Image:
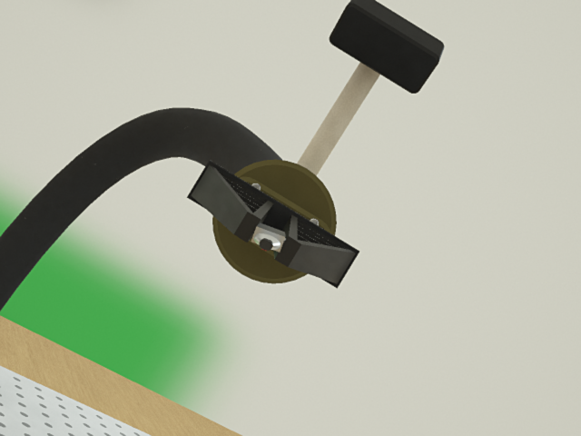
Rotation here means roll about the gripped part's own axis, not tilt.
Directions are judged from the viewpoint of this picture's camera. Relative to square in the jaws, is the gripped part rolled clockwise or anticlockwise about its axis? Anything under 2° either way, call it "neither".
Anticlockwise
